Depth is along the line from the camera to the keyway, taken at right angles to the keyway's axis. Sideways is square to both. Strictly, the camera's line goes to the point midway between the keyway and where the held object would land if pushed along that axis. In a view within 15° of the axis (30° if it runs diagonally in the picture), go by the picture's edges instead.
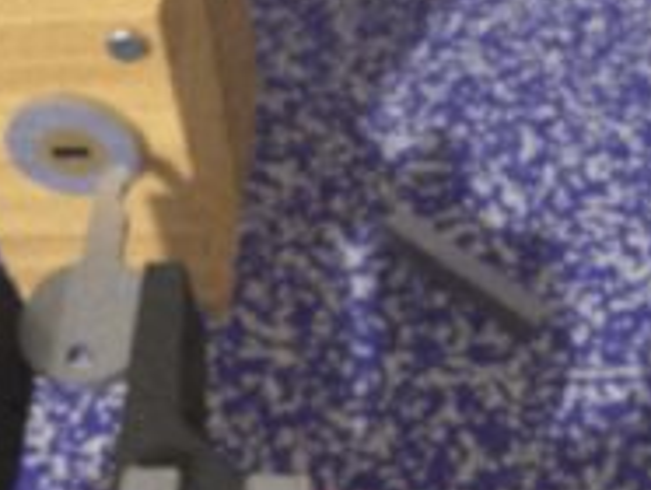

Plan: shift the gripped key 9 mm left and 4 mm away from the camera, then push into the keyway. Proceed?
Yes. It's already straight, so go ahead.
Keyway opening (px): [71, 152]
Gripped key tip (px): [121, 169]
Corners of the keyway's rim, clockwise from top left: [50, 147], [88, 146], [91, 157], [54, 158]
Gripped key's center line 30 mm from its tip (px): [88, 330]
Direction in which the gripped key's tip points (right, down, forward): [0.01, -0.82, 0.57]
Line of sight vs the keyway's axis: 51°
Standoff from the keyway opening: 4 mm
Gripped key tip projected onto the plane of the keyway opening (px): [125, 149]
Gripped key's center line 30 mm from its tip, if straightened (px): [88, 329]
